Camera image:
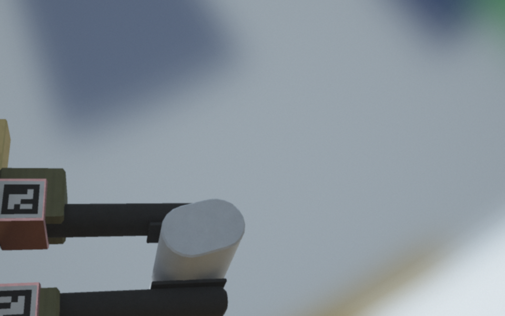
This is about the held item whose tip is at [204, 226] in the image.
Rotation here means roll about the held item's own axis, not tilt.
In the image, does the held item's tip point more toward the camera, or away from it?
toward
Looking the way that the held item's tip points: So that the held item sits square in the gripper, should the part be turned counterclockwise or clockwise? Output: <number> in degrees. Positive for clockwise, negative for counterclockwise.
-15
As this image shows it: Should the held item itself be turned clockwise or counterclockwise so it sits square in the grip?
clockwise
